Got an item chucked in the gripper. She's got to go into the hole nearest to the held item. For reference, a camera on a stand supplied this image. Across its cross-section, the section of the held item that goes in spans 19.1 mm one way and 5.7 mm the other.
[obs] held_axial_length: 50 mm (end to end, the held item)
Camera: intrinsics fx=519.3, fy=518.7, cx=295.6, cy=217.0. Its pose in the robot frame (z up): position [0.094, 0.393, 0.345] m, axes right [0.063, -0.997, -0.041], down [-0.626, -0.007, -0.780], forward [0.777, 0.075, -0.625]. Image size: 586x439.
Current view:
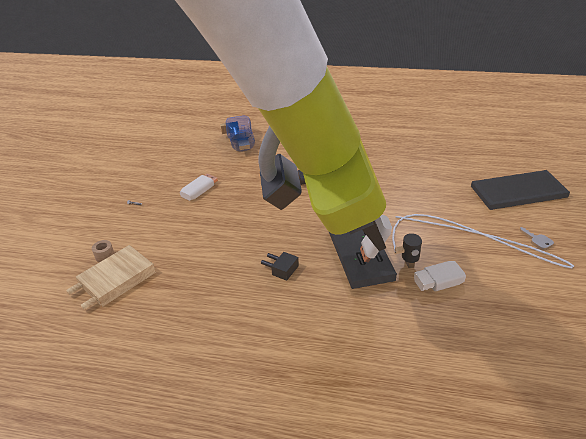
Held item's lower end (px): (364, 255)
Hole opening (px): (360, 258)
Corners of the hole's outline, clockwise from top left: (355, 252), (360, 251), (366, 264), (360, 265)
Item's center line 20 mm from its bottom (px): (372, 242)
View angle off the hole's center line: 47°
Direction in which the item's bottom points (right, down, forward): [-0.34, 0.69, 0.64]
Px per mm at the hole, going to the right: 1.0
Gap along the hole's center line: 9 mm
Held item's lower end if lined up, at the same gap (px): (361, 251)
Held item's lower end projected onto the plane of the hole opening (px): (363, 261)

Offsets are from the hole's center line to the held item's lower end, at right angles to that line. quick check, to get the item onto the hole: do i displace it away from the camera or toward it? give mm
away from the camera, 5 mm

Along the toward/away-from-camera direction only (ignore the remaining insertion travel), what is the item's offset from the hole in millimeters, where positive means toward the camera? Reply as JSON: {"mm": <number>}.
{"mm": 5}

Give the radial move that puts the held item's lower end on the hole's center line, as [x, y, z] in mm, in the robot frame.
[5.0, 3.2, 0.0]

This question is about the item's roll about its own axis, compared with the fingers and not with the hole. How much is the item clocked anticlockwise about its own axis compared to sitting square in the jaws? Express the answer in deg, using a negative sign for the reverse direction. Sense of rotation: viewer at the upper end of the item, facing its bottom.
0

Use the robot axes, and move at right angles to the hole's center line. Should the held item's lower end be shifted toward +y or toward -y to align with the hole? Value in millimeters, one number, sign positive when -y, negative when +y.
-3

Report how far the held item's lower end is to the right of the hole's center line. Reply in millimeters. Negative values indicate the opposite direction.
4

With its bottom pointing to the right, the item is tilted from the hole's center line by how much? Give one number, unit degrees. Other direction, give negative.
-23

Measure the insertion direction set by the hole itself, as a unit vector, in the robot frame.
[0.00, 0.00, -1.00]
